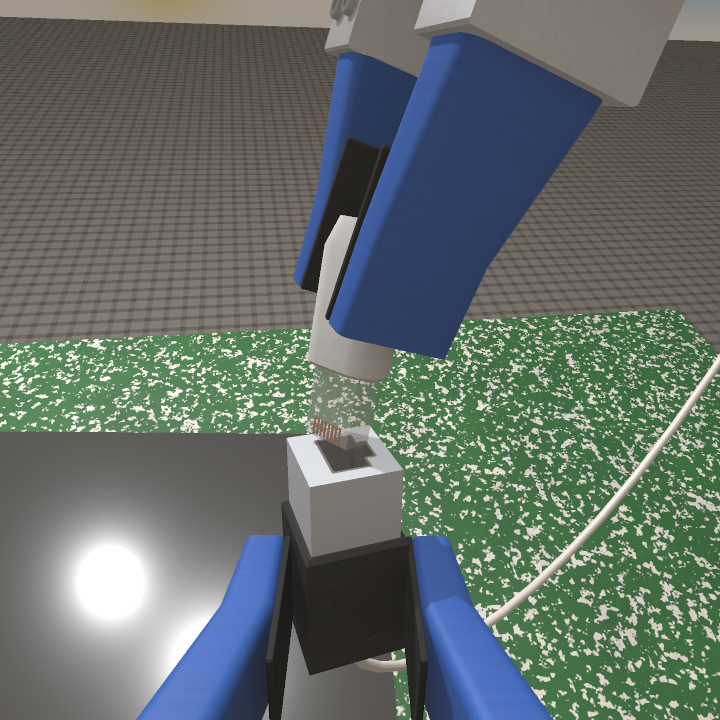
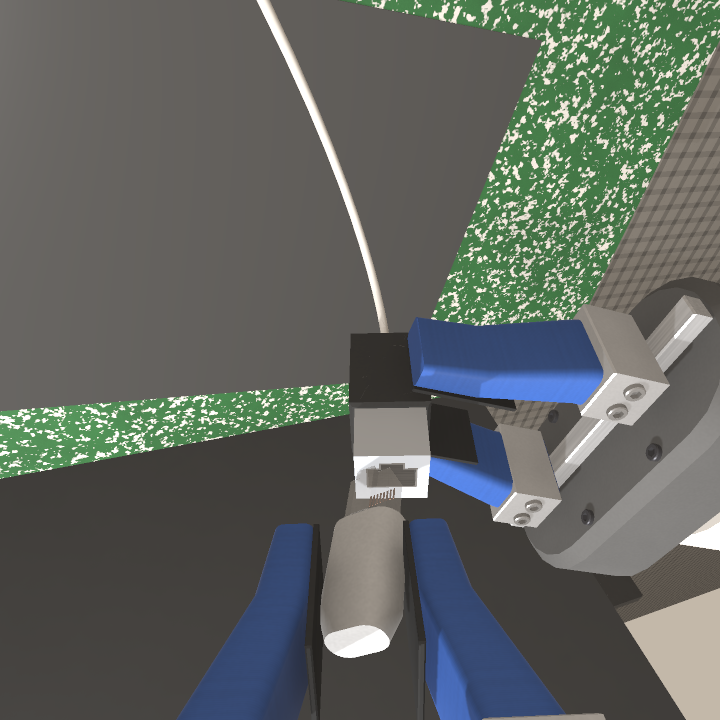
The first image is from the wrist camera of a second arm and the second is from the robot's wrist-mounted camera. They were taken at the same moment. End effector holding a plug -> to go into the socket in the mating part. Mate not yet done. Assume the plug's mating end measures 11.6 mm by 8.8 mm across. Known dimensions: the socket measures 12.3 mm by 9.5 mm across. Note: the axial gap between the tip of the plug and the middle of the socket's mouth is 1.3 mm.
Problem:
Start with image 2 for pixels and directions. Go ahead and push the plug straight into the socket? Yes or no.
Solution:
No. Swing the plug's rear end 5° to the right and 12° further from the camera, pivoting on its tip. Turn it 29° clockwise, as seen from its rear end. Shift the plug 4.0 mm to the right. Then slide it straight in.
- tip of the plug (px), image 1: (335, 438)
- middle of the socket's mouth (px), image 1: (342, 453)
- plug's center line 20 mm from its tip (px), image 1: (351, 345)
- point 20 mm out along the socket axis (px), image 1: (341, 361)
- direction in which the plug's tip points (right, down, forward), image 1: [-0.17, 0.96, 0.22]
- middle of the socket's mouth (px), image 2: (391, 477)
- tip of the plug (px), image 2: (376, 482)
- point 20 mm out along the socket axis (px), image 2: (394, 548)
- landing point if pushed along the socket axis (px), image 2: (376, 478)
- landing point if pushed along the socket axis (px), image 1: (335, 443)
